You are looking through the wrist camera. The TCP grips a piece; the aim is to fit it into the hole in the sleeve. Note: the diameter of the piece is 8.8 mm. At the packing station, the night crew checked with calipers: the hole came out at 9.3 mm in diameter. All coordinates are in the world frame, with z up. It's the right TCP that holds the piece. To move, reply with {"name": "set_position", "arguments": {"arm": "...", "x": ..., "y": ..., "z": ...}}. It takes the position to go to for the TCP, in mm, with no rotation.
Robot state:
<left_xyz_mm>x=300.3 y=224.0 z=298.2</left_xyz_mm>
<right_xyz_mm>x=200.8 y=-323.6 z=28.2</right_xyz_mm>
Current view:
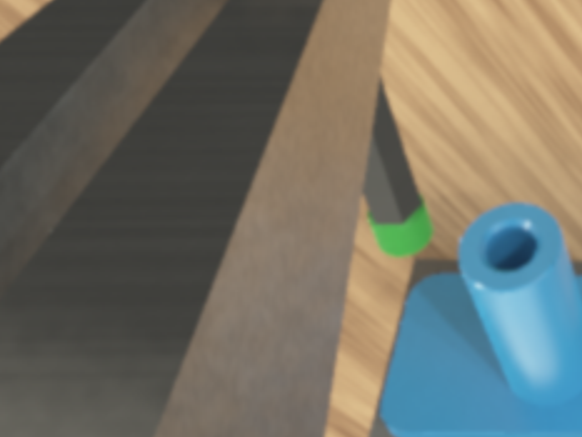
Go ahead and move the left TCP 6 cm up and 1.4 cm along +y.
{"name": "set_position", "arguments": {"arm": "left", "x": 300.3, "y": 238.0, "z": 358.2}}
